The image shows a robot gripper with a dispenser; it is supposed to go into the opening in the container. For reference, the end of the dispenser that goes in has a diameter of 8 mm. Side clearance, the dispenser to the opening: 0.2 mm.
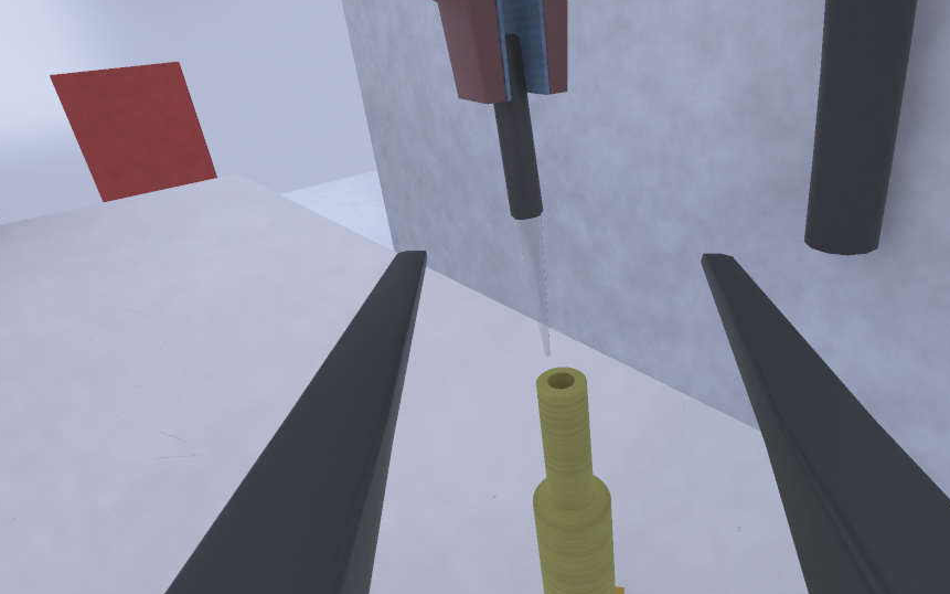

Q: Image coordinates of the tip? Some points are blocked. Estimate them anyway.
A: (548, 355)
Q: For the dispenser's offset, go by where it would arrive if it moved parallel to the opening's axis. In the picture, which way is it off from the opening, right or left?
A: left
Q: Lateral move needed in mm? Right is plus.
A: 3.3 mm
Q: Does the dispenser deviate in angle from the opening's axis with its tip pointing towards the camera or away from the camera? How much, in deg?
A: 5.9° towards
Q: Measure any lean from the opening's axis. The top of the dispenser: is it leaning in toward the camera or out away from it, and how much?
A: Out away from the camera, 5.9 degrees
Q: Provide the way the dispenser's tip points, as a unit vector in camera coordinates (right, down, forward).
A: [0.15, 0.94, 0.31]
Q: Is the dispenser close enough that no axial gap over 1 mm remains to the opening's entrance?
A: No
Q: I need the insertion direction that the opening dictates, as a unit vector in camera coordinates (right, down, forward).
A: [0.10, 0.91, 0.40]
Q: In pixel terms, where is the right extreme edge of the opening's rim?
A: (575, 379)
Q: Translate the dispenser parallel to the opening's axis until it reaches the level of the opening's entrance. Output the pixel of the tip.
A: (549, 372)
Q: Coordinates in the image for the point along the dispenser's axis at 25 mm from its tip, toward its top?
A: (536, 278)
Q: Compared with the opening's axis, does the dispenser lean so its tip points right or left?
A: Right
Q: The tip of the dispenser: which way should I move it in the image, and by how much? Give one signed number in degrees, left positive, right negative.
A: 2.6°
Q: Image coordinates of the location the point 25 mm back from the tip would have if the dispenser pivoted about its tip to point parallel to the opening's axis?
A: (540, 281)
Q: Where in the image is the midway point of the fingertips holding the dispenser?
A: (510, 95)
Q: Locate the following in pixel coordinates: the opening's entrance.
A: (561, 380)
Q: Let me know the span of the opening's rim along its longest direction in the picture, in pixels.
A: 28
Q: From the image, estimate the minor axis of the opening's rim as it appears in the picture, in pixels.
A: 16
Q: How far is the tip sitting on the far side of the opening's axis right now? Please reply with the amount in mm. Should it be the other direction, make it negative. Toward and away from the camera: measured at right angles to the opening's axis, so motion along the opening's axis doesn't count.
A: 5.1
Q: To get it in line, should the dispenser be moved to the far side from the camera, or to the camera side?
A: To the camera side, 5.1 mm.
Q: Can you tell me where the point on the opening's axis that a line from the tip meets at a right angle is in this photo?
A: (559, 363)
